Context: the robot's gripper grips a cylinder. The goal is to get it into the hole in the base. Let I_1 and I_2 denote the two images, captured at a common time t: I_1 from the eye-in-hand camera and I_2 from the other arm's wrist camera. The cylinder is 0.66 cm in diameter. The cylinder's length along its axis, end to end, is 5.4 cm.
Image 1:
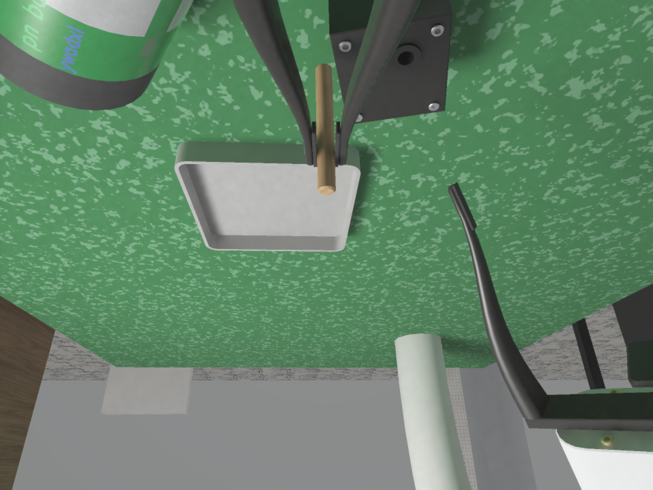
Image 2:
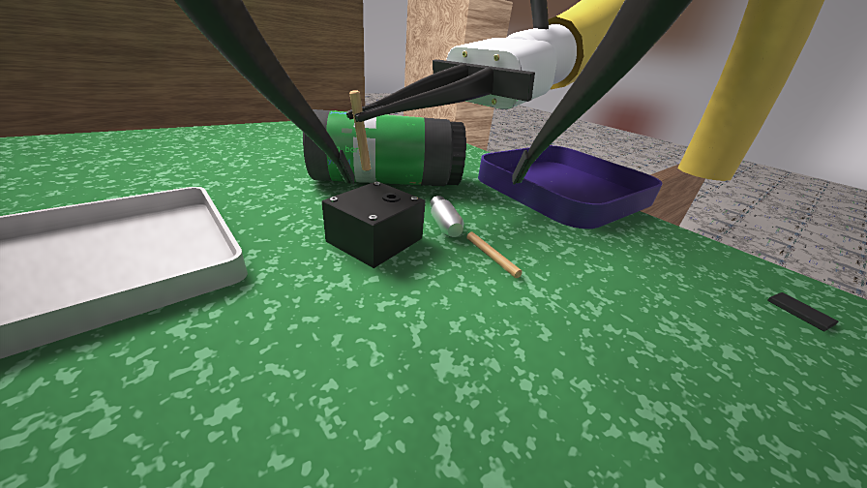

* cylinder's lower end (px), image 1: (323, 68)
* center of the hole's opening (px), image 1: (405, 58)
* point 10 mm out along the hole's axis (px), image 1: (408, 75)
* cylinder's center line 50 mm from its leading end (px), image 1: (326, 182)
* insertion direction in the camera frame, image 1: [-0.02, -0.89, 0.45]
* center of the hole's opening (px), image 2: (391, 196)
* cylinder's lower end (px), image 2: (366, 169)
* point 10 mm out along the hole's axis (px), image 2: (391, 182)
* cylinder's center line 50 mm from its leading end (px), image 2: (355, 97)
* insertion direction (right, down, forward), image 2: [-0.09, 0.84, 0.53]
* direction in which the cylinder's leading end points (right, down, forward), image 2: [0.02, 0.78, 0.62]
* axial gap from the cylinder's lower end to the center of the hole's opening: 8.1 mm
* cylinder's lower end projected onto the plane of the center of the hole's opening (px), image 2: (366, 179)
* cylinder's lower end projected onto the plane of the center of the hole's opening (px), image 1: (323, 53)
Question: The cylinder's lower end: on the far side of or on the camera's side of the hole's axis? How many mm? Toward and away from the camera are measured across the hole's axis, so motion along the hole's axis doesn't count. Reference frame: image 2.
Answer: far side, 28.9 mm
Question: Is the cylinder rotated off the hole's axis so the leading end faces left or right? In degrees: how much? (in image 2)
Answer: right, 7°
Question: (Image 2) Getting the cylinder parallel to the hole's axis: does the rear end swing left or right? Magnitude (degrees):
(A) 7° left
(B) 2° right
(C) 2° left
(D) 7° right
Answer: D
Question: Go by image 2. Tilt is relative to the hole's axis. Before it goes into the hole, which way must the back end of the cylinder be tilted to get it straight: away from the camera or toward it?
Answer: The back end must be tilted 5° away from the camera.
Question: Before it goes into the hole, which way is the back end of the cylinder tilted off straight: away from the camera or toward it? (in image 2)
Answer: The back end is tilted 5° toward the camera.
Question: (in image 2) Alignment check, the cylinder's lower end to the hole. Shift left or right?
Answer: right
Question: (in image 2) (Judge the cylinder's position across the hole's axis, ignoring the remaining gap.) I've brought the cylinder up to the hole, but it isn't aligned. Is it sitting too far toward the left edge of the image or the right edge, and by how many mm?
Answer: The left edge, 17.5 mm
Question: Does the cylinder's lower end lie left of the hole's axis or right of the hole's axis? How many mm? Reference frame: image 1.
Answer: left, 33.0 mm
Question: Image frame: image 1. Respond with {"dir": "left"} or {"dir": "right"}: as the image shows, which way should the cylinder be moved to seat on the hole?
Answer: {"dir": "right"}
